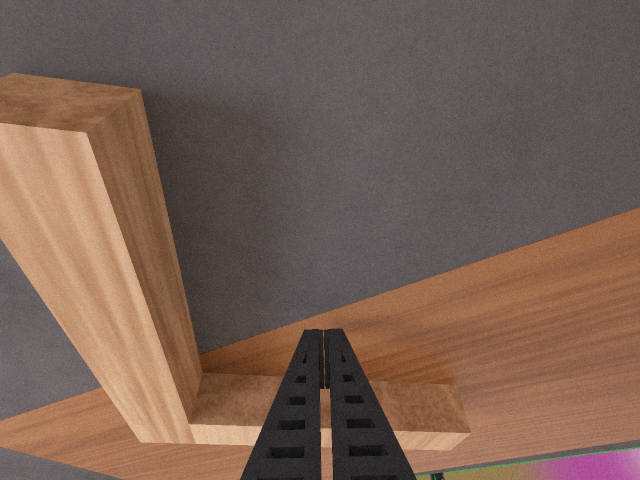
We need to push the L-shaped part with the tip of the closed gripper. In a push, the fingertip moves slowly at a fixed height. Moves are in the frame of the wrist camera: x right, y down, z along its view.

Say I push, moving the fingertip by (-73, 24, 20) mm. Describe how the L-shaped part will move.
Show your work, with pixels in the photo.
The push goes from (323, 332) to (126, 381).
In the photo, it goes mostly left.
The center of mass is at (244, 375). Projected to the push's height, it's at (246, 364).
The push's line passes above the center of mass.
Pushing left, above the center of mass, turns it counterclockwise.
Answer: It slides, and turns counterclockwise by about 15° (seen from above).
